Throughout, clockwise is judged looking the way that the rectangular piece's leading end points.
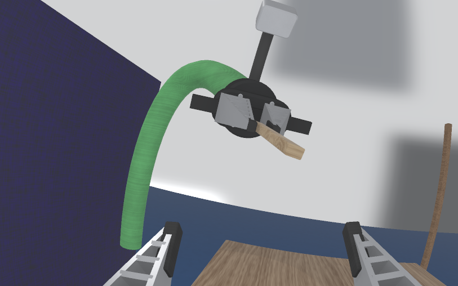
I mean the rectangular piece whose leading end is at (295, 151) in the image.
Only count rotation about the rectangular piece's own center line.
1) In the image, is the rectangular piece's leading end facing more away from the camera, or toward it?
Toward
